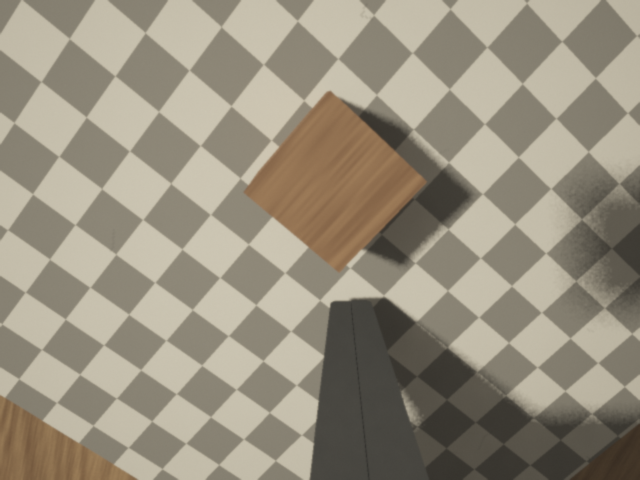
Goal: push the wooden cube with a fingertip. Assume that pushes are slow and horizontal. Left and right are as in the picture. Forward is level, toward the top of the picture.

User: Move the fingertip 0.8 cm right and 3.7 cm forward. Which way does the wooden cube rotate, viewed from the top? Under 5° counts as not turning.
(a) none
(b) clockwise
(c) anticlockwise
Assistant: c
